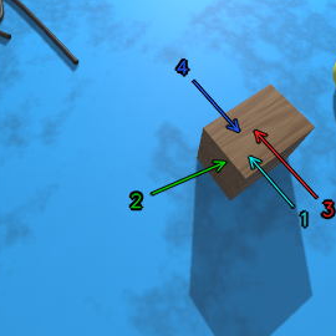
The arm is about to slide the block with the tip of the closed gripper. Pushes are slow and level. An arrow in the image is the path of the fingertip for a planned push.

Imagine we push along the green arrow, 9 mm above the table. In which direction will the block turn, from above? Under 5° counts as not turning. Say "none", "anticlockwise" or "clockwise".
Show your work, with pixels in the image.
The push goes from (152, 193) to (224, 162).
In the image, it goes mostly right.
The center of mass is at (249, 144). Projected to the push's height, it's at (244, 153).
The push's line passes through the center of mass.
Pushing right, through the center of mass, slides it with almost no turn.
Answer: none
